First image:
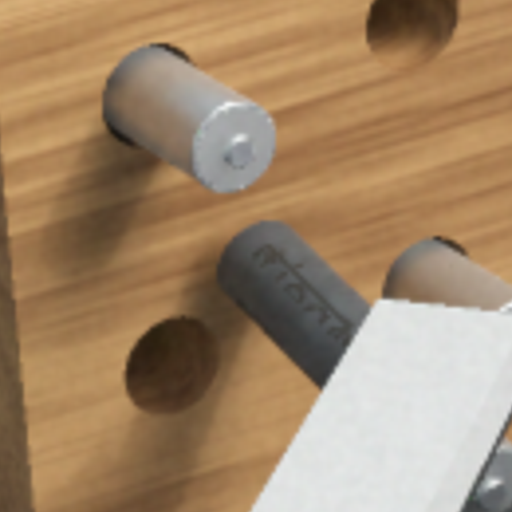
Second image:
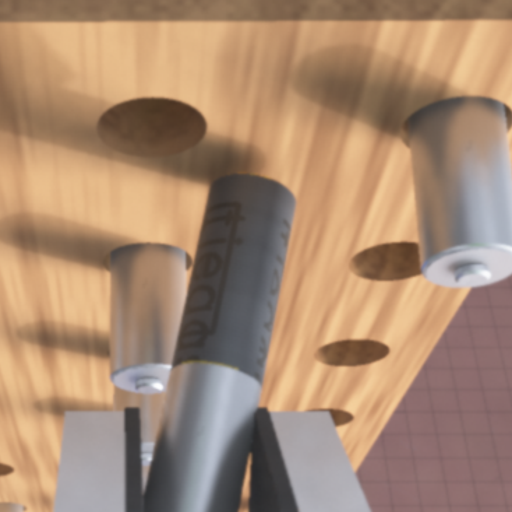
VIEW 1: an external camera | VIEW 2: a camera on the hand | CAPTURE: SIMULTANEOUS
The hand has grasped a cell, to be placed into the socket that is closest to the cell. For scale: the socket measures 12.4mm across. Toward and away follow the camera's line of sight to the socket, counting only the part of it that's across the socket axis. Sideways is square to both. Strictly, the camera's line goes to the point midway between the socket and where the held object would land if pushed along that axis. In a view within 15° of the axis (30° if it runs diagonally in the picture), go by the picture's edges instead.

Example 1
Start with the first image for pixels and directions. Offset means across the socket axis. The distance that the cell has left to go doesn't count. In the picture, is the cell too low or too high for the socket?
It's too high in the picture.
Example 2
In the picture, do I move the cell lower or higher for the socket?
Move it lower in the picture.
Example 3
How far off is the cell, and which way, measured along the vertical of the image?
15.6 mm toward the top
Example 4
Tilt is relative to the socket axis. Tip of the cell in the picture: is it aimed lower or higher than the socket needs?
higher
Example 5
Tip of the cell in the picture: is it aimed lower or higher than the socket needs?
higher
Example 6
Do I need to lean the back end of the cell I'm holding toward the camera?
Yes.
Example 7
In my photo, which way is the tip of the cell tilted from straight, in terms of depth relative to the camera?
Toward the camera
